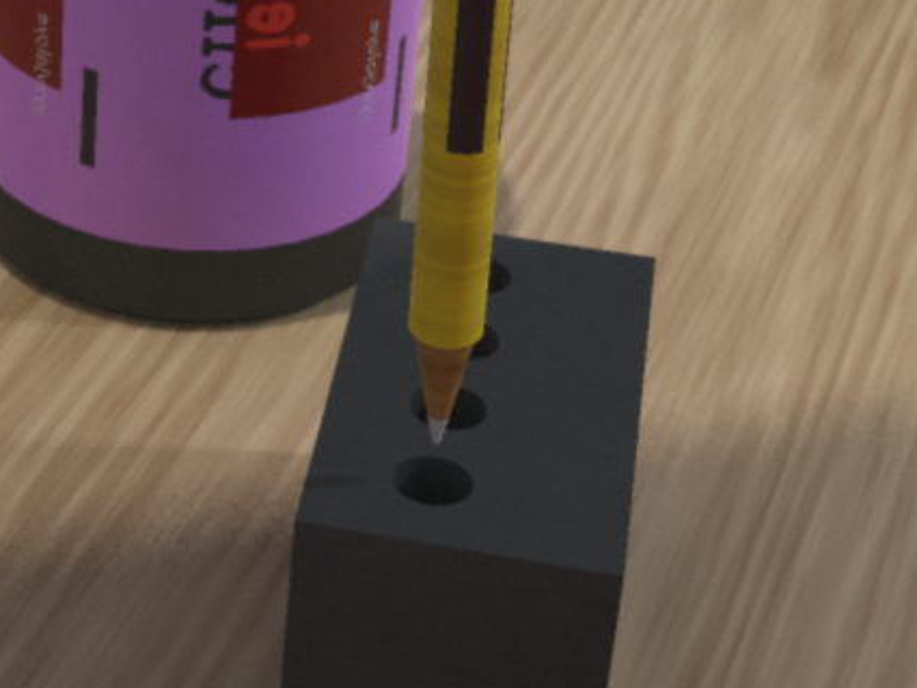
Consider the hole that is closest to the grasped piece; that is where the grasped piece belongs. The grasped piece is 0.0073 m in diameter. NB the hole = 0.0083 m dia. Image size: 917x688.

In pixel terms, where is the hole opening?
(432, 480)

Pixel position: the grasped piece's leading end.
(436, 441)

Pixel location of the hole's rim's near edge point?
(429, 505)

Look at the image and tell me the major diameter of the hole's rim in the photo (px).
83 px

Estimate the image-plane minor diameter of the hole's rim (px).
48 px

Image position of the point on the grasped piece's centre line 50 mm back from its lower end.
(472, 12)

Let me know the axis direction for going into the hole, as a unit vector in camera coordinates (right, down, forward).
[-0.01, 0.89, 0.46]

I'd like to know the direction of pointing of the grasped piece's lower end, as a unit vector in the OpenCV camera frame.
[0.02, 0.86, 0.51]

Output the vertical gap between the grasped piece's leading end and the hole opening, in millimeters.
4.7 mm

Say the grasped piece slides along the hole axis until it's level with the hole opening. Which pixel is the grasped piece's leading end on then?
(431, 479)

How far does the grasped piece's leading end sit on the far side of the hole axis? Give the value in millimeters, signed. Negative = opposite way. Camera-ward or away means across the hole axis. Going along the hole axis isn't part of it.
0.2

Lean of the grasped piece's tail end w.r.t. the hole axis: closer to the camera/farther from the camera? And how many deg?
closer, 3.4°

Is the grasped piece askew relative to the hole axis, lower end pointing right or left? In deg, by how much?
right, 1.1°

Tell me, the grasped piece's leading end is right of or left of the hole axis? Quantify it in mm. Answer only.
left, 0.1 mm
